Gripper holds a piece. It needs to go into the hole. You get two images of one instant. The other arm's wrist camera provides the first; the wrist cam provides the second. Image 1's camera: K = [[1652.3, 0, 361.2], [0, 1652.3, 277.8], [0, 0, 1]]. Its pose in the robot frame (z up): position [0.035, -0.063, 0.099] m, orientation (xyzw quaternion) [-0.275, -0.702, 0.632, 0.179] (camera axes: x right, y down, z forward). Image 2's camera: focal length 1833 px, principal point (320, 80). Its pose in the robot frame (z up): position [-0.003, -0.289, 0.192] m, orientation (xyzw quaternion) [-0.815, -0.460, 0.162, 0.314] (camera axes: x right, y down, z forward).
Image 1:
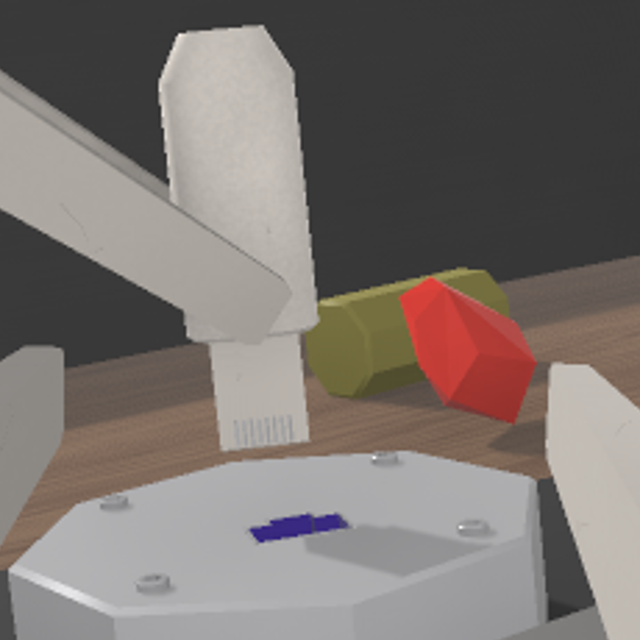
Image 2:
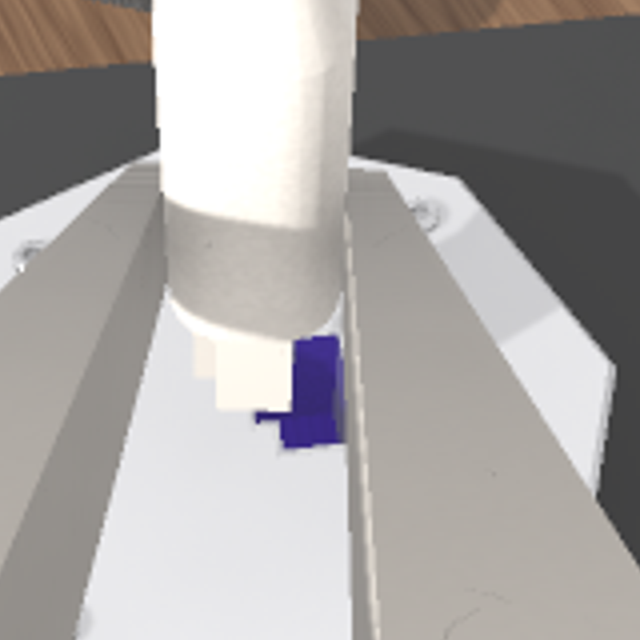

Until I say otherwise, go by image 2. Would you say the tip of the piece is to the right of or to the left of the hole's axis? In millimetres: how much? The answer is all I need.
left, 5 mm
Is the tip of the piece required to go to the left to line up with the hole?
no
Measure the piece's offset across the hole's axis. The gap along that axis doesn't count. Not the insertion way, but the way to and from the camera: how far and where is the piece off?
3 mm too close to the camera
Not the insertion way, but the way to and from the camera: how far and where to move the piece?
3 mm farther from the camera
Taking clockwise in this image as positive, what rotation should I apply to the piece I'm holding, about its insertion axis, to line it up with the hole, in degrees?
-10°
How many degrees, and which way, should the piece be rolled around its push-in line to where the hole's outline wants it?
10° counterclockwise.
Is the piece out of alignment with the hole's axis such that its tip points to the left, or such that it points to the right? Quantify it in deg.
0°
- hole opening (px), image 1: (299, 528)
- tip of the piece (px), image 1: (265, 441)
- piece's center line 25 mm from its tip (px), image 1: (244, 255)
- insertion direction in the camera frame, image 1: [0.10, 0.99, 0.14]
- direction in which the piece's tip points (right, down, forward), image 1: [0.10, 0.99, 0.14]
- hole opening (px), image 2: (311, 391)
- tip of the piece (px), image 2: (256, 357)
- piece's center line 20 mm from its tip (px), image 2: (256, 226)
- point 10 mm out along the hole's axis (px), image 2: (313, 333)
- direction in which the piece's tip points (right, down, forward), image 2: [-0.03, 0.66, 0.75]
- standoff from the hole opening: 11 mm
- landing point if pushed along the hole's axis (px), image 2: (256, 418)
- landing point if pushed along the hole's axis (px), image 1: (273, 520)
